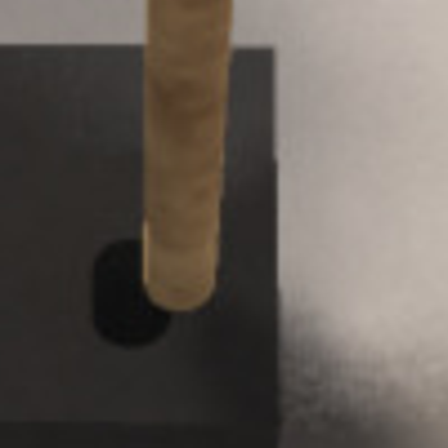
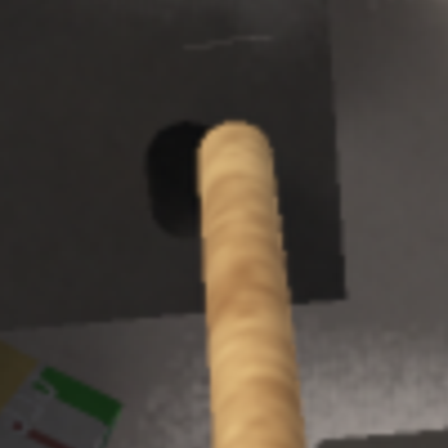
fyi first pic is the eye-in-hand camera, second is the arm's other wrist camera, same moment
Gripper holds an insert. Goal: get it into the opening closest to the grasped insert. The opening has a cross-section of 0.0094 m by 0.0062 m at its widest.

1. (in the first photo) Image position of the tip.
(179, 262)
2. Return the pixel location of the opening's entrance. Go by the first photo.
(131, 292)
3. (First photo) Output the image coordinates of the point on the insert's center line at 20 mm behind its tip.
(184, 132)
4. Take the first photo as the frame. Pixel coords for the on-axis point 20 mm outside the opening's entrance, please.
(131, 167)
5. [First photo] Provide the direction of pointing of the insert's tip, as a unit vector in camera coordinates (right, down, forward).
[0.03, 0.50, 0.87]
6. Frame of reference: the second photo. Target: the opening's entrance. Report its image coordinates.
(188, 181)
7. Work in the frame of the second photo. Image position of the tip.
(236, 176)
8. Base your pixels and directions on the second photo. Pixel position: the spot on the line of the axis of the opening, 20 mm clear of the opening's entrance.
(193, 290)
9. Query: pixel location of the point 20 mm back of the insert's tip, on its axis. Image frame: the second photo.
(246, 286)
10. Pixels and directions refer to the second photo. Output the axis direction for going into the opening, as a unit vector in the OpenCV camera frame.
[-0.01, -0.52, 0.86]
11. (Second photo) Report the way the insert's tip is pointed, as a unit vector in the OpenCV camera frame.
[-0.01, -0.52, 0.86]
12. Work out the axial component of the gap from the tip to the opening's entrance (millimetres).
2.9
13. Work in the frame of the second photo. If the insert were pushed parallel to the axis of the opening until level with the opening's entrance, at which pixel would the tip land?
(235, 162)
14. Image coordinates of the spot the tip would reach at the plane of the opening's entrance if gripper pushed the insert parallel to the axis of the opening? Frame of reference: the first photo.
(178, 279)
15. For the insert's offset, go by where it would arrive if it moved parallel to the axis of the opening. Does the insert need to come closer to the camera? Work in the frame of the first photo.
Yes.
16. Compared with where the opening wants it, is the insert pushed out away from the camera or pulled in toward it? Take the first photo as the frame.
Pushed out
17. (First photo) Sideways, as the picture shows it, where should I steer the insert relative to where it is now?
Further left
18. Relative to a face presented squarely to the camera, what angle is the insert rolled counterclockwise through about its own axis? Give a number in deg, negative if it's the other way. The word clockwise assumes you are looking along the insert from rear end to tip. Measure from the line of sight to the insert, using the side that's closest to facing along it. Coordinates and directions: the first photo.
2
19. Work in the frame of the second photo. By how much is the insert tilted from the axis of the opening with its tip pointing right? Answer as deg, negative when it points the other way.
0
